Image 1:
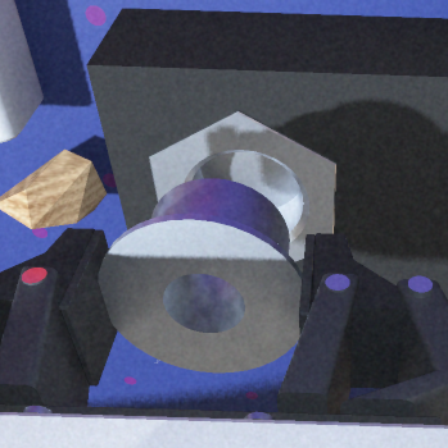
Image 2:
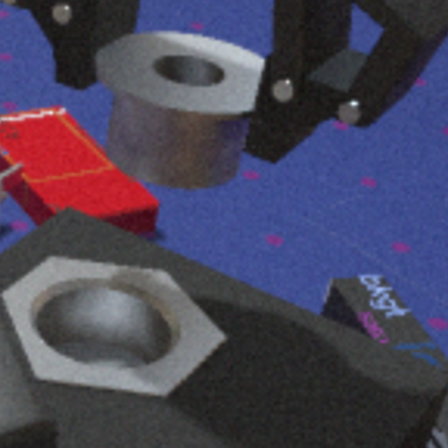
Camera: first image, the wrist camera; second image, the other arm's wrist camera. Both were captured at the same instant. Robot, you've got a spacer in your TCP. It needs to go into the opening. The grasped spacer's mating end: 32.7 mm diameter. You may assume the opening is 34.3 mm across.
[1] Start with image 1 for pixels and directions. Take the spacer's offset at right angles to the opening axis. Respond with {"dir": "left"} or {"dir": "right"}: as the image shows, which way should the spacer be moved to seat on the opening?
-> {"dir": "right"}
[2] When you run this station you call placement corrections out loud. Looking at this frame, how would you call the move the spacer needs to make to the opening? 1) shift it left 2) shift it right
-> 2
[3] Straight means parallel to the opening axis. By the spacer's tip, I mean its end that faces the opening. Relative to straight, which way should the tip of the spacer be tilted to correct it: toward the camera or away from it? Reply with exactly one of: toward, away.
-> toward
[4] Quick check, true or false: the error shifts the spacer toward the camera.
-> True
